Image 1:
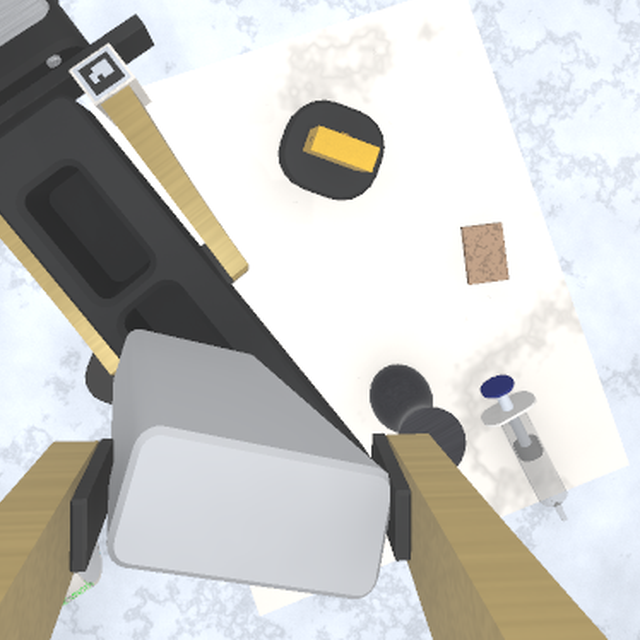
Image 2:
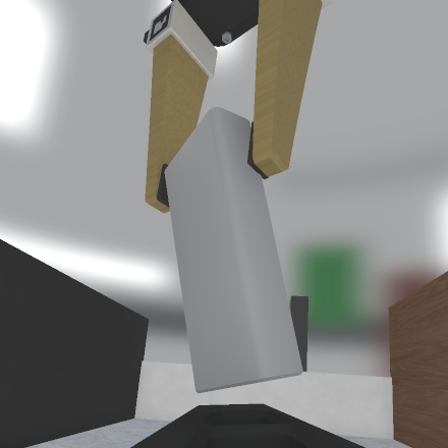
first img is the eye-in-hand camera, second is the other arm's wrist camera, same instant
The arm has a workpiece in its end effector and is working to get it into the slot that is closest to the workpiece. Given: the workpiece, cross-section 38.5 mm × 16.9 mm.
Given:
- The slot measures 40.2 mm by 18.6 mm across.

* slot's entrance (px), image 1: (186, 353)
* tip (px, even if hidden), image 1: (187, 372)
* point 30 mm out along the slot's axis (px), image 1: (185, 389)
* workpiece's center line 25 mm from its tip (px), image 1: (199, 395)
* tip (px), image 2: (245, 384)
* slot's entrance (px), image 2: (243, 416)
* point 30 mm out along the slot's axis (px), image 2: (240, 319)
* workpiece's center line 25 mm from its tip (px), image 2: (232, 309)
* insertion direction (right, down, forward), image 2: [0.02, 0.97, -0.23]
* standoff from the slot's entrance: 9.4 mm
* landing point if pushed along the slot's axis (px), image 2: (246, 416)
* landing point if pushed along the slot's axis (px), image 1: (188, 362)

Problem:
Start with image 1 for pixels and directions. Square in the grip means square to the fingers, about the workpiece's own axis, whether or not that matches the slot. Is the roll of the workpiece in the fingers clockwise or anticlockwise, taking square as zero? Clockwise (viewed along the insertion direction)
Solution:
clockwise

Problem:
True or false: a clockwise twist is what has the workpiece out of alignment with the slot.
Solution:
False

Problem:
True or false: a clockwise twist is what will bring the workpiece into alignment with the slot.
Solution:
True

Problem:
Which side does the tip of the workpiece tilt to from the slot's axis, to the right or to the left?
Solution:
left

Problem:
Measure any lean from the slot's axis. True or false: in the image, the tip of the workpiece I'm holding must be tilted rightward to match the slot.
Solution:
True

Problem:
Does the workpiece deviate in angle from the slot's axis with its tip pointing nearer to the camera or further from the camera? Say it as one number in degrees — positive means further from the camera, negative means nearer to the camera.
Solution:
6

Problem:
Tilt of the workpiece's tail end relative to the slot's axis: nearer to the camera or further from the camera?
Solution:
nearer

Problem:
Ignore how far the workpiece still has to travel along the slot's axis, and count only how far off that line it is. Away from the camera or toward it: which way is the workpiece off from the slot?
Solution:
away

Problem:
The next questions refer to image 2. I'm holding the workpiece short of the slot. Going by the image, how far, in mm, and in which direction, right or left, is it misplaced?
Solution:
1.0 mm, right

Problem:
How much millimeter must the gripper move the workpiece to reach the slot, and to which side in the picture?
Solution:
1.0 mm to the left

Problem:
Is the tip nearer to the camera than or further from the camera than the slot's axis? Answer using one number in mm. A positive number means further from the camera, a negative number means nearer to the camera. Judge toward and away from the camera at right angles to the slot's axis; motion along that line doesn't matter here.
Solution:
2.4

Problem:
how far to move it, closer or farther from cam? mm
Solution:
closer, 2.4 mm
